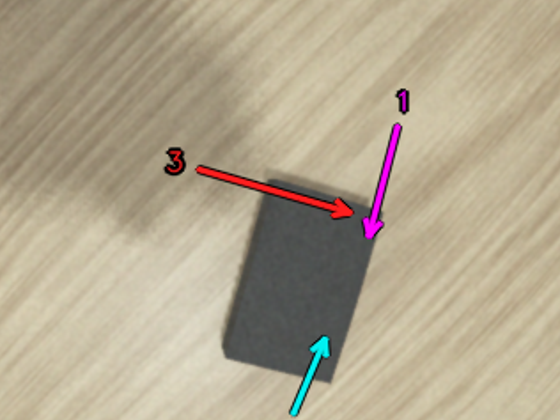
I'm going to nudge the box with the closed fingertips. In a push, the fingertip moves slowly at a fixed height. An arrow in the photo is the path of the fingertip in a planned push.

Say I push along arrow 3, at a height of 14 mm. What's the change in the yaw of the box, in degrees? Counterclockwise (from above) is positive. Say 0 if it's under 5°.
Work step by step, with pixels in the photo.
The push goes from [199, 169] to [349, 212].
In the photo, it goes mostly right.
The center of mass is at [300, 281].
The push's line passes above the center of mass.
Pushing right, above the center of mass, turns it clockwise.
Answer: -42
